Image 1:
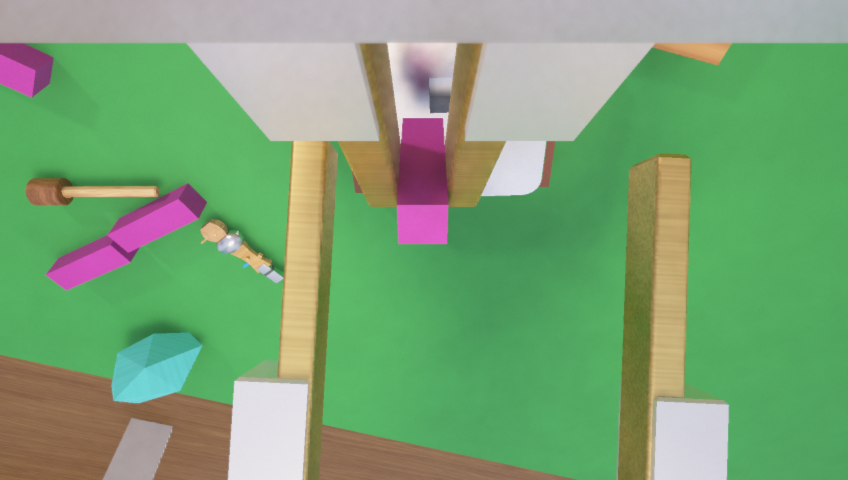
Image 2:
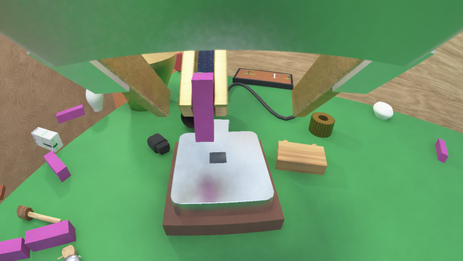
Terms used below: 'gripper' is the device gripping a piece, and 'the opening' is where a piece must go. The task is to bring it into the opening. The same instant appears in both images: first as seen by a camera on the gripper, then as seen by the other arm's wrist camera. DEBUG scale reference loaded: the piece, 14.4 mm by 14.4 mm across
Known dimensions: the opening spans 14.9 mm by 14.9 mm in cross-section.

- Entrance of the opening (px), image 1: (448, 95)
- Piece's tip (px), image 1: (422, 136)
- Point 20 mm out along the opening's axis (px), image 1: (450, 119)
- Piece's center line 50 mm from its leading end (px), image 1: (422, 222)
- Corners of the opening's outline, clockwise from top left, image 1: (428, 78), (467, 76), (466, 112), (429, 113)
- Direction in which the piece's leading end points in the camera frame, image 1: [0.00, -0.65, 0.76]
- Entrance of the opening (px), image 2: (217, 157)
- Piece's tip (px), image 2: (205, 136)
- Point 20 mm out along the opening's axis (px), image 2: (217, 139)
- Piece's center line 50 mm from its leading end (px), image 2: (202, 78)
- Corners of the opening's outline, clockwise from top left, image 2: (209, 152), (225, 151), (226, 162), (209, 163)
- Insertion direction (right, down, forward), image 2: [-0.02, 0.83, 0.56]
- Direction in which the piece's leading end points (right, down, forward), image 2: [-0.02, 0.83, 0.56]
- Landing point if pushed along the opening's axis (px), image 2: (206, 160)
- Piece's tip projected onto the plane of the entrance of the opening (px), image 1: (423, 104)
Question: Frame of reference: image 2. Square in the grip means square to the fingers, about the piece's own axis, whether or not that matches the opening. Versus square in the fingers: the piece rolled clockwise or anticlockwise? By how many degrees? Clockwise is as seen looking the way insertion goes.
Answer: 0°
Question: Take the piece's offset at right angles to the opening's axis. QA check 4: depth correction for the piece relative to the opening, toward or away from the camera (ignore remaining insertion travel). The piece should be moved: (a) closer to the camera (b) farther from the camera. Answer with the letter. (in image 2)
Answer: b
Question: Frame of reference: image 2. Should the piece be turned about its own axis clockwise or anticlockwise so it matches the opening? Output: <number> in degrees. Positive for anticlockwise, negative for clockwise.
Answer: 2
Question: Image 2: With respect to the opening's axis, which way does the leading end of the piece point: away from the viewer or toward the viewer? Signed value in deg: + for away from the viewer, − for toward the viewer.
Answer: 0
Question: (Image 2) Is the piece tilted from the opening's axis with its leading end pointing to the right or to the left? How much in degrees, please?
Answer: 0°
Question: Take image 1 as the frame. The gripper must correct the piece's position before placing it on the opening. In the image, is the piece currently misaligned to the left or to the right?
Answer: To the left
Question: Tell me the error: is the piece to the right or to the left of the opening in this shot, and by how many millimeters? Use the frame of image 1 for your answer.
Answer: To the left, 10.1 millimeters
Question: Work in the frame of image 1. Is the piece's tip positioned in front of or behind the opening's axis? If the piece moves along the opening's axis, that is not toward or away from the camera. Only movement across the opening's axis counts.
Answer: Behind
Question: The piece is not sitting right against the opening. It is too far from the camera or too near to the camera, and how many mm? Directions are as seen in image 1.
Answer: Too far from the camera, by 3.2 mm.
